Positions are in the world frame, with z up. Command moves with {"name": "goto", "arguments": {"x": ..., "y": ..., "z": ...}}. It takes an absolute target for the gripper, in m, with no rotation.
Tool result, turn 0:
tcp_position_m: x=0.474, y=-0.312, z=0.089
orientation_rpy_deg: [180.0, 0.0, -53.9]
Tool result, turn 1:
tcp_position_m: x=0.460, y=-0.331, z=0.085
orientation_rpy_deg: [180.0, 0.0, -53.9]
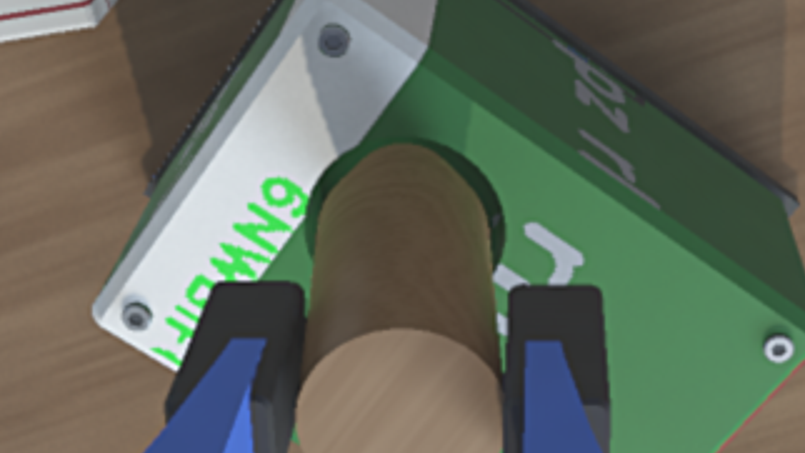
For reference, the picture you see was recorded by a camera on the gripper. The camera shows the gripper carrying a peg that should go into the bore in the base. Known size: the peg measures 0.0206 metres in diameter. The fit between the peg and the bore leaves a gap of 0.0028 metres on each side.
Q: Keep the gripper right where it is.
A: {"name": "goto", "arguments": {"x": 0.460, "y": -0.331, "z": 0.085}}
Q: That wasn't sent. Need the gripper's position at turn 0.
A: x=0.474, y=-0.312, z=0.089
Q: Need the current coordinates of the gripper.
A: x=0.460, y=-0.331, z=0.085
